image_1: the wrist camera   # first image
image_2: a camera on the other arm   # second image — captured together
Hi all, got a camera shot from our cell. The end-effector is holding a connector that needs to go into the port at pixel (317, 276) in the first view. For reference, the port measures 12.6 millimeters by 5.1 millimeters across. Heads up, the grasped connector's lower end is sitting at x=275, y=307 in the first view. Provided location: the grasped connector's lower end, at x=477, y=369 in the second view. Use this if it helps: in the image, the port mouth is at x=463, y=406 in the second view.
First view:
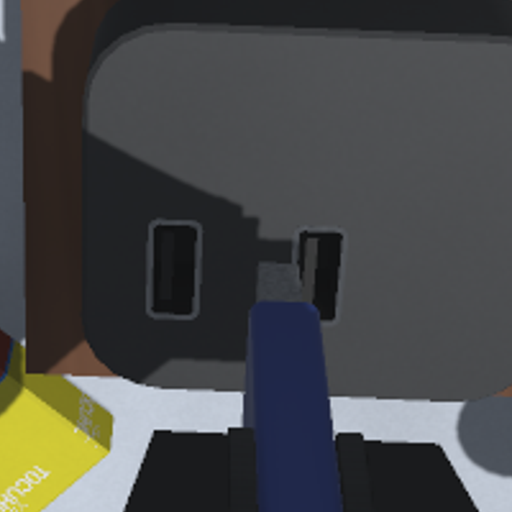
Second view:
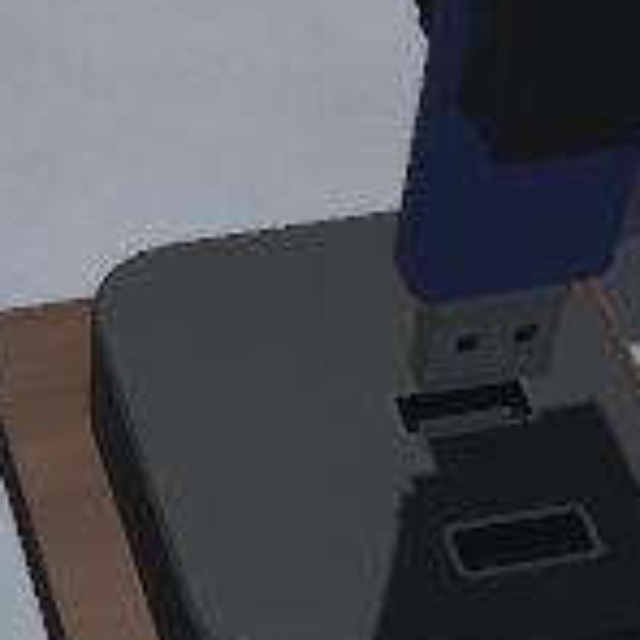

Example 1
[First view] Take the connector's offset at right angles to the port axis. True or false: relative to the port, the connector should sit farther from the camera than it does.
True
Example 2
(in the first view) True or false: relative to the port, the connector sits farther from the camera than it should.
False
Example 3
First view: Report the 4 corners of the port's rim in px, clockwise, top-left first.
x=299, y=230, x=343, y=232, x=334, y=321, x=292, y=319
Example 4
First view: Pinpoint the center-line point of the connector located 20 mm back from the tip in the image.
x=282, y=419
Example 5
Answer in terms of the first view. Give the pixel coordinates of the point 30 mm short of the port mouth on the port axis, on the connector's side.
x=337, y=437
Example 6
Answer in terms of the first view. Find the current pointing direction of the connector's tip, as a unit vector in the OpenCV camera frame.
[0.05, -0.42, 0.91]
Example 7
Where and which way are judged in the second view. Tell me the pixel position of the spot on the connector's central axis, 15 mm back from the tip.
x=507, y=236
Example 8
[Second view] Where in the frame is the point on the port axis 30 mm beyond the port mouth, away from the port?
x=522, y=144
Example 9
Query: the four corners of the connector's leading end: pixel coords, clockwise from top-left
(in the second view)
x=405, y=361, x=532, y=341, x=548, y=376, x=421, y=397
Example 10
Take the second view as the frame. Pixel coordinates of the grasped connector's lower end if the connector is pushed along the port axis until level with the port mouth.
x=458, y=453
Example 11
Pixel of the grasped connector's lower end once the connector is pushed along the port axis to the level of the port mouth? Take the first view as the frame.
x=271, y=257
